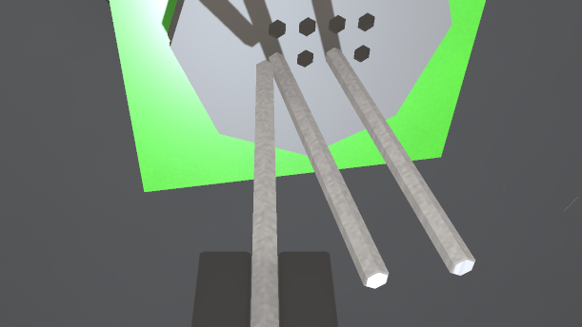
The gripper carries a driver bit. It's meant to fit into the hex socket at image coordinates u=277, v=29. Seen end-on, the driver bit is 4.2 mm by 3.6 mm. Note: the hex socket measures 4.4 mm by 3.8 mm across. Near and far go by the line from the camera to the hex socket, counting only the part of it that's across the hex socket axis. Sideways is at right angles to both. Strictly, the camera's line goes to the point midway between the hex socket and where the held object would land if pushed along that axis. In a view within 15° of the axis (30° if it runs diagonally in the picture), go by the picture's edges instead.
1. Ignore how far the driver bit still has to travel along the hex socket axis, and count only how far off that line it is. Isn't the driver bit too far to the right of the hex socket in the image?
No
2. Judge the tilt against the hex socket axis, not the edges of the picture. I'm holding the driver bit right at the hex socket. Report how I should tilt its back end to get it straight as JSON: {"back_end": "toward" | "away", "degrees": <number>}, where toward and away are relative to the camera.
{"back_end": "away", "degrees": 6}
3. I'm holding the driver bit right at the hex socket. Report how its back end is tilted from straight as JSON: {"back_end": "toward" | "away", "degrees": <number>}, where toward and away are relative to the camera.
{"back_end": "toward", "degrees": 6}
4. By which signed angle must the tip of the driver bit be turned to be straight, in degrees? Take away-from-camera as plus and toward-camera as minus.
-6°
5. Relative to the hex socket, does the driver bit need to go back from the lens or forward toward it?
Forward toward the lens, 2.4 mm.
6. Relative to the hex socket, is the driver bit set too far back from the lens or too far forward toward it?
Too far back from the lens, 2.4 mm.
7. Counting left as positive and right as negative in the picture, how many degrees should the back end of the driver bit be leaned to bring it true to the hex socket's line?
-10°
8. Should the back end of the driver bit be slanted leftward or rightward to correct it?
It should be slanted rightward.
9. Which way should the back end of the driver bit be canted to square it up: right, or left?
It should be canted right.
